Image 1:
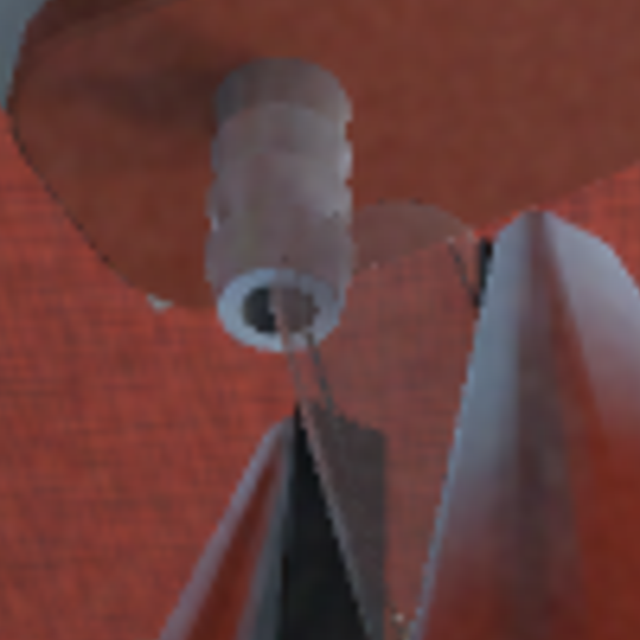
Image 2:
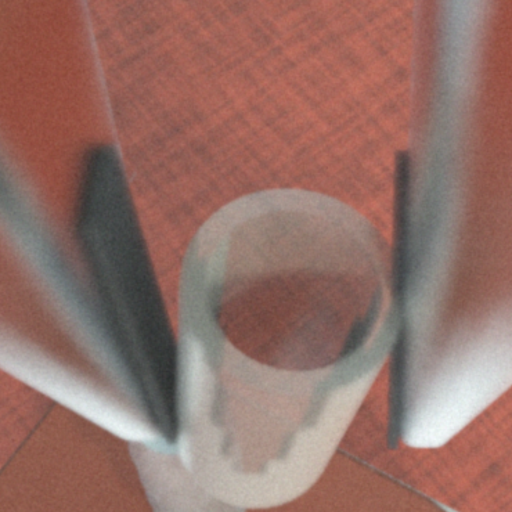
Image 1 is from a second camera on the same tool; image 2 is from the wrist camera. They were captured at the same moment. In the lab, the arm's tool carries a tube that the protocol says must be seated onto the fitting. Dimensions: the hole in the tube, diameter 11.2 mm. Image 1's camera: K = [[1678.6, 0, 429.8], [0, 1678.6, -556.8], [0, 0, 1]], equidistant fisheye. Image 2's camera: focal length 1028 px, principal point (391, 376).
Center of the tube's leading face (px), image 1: (377, 280)
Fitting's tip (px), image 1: (279, 310)
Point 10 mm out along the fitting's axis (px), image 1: (279, 416)
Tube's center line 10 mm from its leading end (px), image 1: (414, 382)
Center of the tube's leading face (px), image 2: (255, 432)
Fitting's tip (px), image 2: (176, 414)
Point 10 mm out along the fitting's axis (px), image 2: (163, 364)
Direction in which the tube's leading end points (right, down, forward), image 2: [-0.20, 0.33, 0.92]
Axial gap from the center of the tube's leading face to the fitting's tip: 2 mm
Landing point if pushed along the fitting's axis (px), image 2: (256, 441)
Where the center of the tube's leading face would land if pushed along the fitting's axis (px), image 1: (376, 260)
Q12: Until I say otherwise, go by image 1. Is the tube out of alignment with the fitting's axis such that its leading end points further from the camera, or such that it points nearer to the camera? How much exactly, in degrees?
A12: 2° further
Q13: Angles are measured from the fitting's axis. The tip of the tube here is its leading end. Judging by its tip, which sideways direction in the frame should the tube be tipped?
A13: Right
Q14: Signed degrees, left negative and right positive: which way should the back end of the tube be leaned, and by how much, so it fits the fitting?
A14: -11°
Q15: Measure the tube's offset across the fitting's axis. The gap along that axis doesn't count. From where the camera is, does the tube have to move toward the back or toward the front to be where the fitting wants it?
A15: back
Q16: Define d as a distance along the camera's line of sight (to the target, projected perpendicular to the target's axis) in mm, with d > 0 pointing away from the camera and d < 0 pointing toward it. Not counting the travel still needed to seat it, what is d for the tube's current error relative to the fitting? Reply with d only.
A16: -5
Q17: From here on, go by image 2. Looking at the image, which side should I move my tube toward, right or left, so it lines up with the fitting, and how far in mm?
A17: Left, 7 mm
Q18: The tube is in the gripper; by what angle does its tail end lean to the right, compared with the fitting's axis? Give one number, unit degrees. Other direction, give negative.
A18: 6
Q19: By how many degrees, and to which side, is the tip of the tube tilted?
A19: 6° to the left
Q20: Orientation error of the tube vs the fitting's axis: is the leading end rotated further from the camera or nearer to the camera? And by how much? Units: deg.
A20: 9° further
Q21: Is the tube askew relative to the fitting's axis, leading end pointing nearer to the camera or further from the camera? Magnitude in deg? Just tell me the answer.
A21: 9° further
